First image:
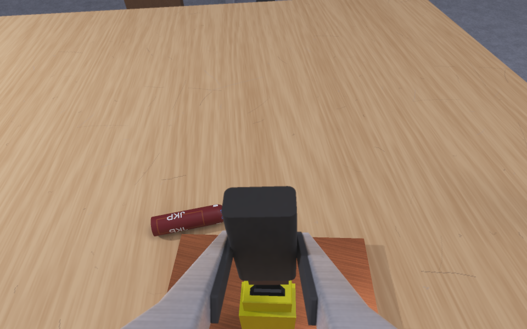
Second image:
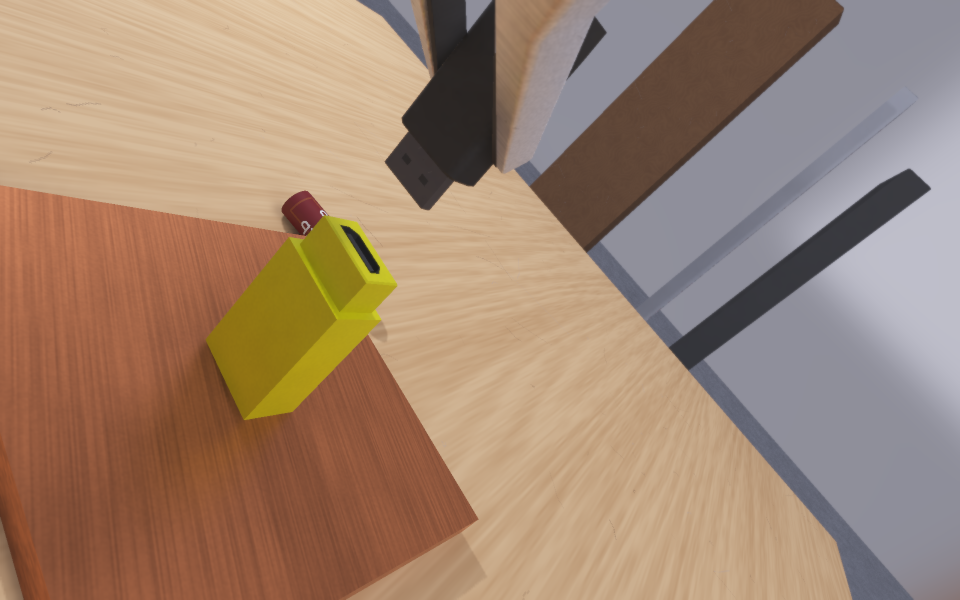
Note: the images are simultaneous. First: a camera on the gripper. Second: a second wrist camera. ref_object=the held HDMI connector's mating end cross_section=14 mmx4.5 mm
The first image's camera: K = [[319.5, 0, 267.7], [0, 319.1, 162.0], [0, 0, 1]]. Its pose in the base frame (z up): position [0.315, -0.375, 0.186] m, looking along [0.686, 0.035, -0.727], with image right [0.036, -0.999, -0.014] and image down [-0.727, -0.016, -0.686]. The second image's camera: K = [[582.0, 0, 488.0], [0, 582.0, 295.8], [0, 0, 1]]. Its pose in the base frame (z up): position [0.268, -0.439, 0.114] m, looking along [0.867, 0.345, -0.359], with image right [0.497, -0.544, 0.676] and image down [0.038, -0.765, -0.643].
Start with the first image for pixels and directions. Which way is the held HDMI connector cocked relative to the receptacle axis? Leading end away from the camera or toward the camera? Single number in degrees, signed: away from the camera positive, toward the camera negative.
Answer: 0

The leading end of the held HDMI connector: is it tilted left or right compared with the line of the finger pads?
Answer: Right

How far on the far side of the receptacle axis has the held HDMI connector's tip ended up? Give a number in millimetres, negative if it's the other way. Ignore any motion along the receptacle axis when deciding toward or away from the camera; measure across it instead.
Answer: -4

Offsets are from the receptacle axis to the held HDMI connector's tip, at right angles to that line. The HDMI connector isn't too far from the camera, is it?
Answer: No, it isn't.

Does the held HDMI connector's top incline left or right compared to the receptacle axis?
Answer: Left

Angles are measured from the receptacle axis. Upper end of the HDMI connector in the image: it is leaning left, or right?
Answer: left
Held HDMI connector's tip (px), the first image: (268, 278)
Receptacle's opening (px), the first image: (267, 289)
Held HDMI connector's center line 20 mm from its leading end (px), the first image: (265, 251)
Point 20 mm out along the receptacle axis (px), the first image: (266, 268)
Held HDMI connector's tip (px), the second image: (408, 187)
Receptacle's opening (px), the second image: (362, 249)
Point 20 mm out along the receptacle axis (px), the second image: (419, 185)
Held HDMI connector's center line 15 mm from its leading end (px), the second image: (455, 130)
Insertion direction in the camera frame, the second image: [-0.68, 0.64, 0.36]
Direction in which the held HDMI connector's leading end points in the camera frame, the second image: [-0.65, 0.67, 0.35]
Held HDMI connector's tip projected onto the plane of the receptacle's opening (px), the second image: (352, 250)
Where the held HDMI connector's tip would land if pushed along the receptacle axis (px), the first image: (269, 299)
